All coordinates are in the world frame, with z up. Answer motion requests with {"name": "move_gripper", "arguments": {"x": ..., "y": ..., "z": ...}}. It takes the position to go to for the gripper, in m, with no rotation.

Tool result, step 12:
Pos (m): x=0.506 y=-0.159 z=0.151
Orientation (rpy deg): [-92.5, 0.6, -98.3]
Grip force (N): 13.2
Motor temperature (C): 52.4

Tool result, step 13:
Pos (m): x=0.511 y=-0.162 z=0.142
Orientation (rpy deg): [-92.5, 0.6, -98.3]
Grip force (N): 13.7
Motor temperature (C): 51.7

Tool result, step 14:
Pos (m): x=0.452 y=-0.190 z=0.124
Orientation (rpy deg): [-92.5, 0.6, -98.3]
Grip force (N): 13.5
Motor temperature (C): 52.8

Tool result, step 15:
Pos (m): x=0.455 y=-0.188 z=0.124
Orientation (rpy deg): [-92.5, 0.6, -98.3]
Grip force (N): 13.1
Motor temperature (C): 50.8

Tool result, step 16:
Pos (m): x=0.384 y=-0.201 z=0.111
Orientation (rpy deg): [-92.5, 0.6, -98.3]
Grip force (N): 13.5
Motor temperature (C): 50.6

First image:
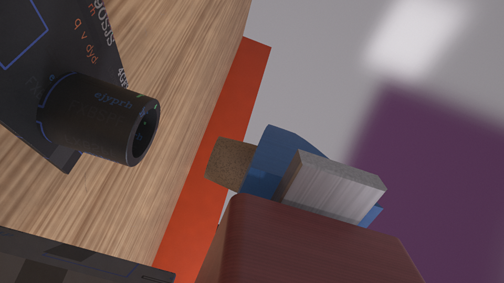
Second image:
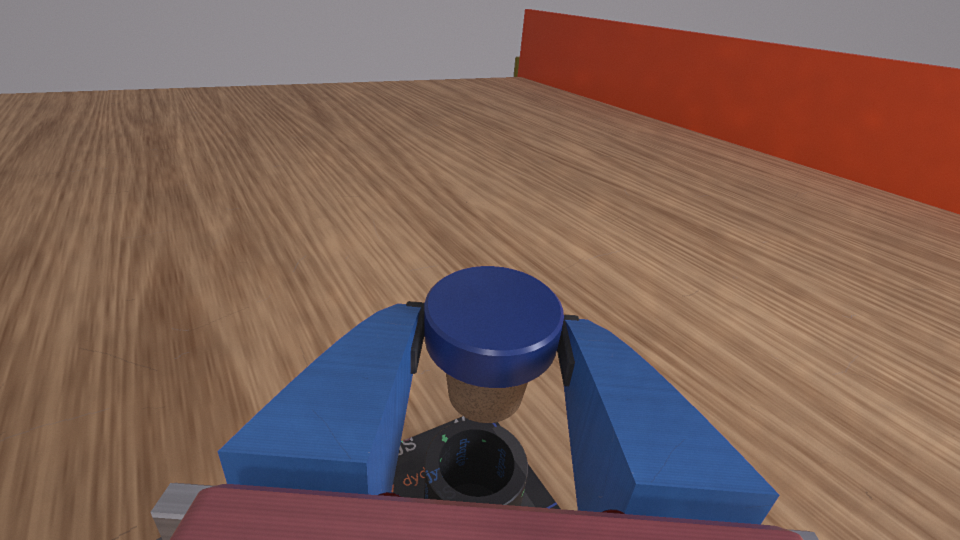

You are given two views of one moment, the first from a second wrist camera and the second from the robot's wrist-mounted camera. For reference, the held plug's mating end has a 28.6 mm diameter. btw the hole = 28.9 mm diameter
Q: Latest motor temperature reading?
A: 50.6 C
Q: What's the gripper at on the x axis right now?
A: 0.384 m
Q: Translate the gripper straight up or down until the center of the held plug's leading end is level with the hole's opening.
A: {"name": "move_gripper", "arguments": {"x": 0.384, "y": -0.201, "z": 0.073}}
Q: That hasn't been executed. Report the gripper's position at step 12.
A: x=0.506 y=-0.159 z=0.151
